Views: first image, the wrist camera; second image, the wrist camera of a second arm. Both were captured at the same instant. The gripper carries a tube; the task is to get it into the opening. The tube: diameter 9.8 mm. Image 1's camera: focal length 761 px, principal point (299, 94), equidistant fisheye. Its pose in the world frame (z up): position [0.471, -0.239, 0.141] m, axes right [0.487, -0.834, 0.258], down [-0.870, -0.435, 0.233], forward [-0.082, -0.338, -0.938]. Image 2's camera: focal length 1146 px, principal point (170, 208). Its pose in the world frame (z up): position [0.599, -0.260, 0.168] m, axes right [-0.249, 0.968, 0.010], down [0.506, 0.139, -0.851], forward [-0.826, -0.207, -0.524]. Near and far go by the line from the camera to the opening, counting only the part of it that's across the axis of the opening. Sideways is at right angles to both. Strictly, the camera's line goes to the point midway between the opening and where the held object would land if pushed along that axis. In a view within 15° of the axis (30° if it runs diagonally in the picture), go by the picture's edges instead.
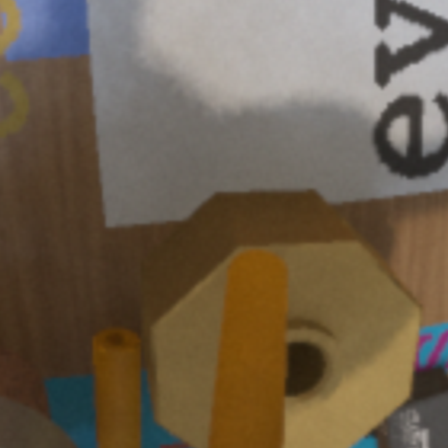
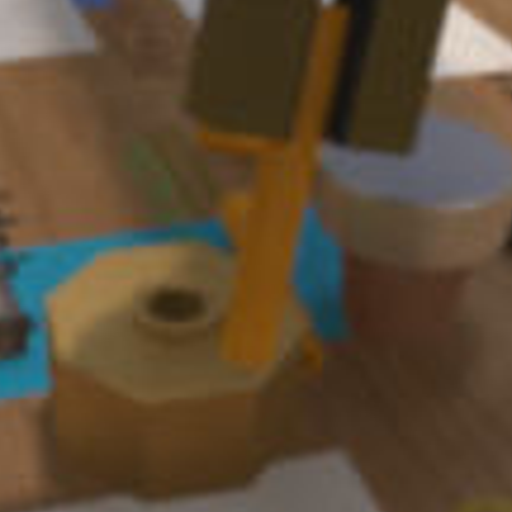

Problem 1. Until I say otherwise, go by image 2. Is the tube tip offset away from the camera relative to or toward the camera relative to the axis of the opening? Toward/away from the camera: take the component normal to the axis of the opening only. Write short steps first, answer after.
Image 2: tip at (245, 357), opening at (177, 301)
Image 1: tip at (257, 272), opening at (295, 373)
Let g be the gap along the axis, d the offset away from image 2's camera, and s the offset to the right in image 2
s ≈ 13.6 mm
In image 2 it looks -10.1 mm out along the axis: 0.81 g + 0.59 d - 0.02 s = -10.1
In image 1 it looks 1.4 mm across the axis (right is positive): -0.62 d - 0.78 s = 1.4
Solving: g = 2.0 mm, d = -19.4 mm
Answer: Toward
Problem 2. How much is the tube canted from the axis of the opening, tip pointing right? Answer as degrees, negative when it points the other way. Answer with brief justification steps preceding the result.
Tip at (245, 357)
50 mm back along its center line: (302, 94)
If it were straight, that would be at (258, 117)
The difference has a component of 47.7 px right
At about 5.91 px/mm, that's 47.7 / 5.91 = 8.1 mm
Its tail end leans asin(8.1 / 50) = 9° that way, so its tip points left
Answer: -9
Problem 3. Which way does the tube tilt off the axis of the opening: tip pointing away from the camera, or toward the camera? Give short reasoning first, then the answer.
If it were straight, the tube would be seen about 51° from end-on
It's seen about 71° from end-on
Its tail end leans 71 - 51 = 20° away from the camera, so its tip points toward the camera
Answer: Toward
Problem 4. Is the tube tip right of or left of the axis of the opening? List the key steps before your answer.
Tip at (245, 357), opening at (177, 301)
Gap along the axis ≈ 1.9 mm
Pushed straight in, it lands at (244, 365)
Its miss has a component of 69.8 px right
Scale that way ≈ 5.15 px/mm
Offset = 69.8 / 5.15 = 13.6 mm
Answer: Right
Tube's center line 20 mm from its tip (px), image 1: (251, 364)
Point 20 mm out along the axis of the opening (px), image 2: (178, 217)
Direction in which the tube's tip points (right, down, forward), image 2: [-0.19, 0.96, 0.23]
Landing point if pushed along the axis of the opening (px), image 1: (255, 267)
